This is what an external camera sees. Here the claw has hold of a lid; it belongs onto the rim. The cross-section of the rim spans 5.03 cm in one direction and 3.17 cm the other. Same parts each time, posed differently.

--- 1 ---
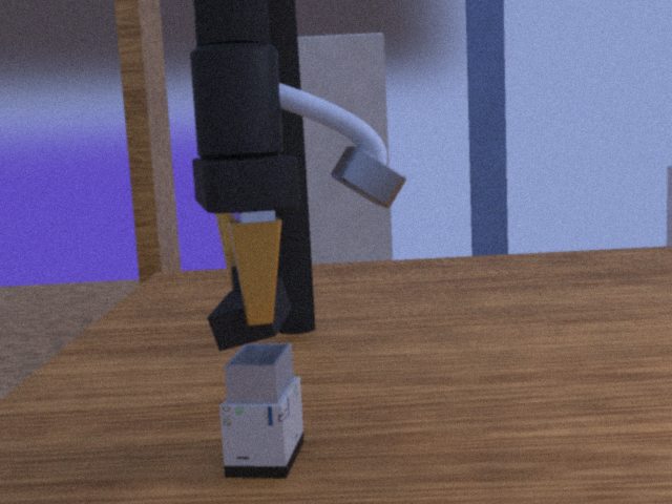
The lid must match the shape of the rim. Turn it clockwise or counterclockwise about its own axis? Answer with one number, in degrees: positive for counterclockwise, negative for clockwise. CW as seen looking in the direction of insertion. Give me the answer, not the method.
-1
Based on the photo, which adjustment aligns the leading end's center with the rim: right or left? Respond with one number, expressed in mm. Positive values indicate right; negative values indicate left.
0.3
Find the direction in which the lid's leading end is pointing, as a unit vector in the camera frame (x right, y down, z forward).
[0.30, 0.93, 0.19]

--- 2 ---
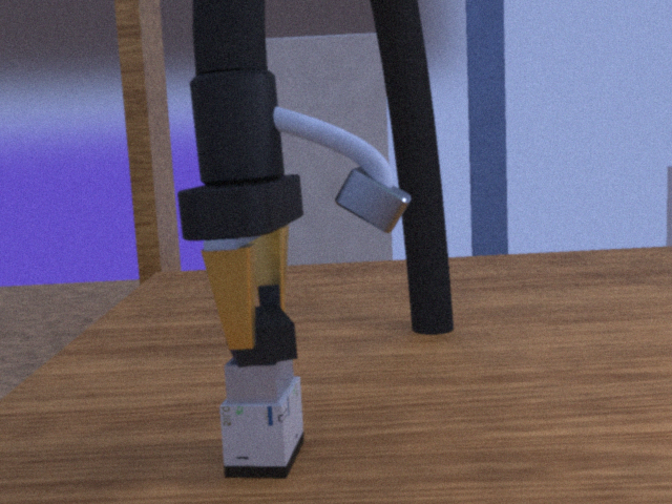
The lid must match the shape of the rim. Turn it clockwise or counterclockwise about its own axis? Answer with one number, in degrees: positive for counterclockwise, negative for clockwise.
-24
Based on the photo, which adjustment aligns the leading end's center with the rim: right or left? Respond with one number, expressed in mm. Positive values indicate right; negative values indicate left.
-0.9
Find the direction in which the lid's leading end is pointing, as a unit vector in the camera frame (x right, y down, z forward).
[0.08, 0.98, 0.18]
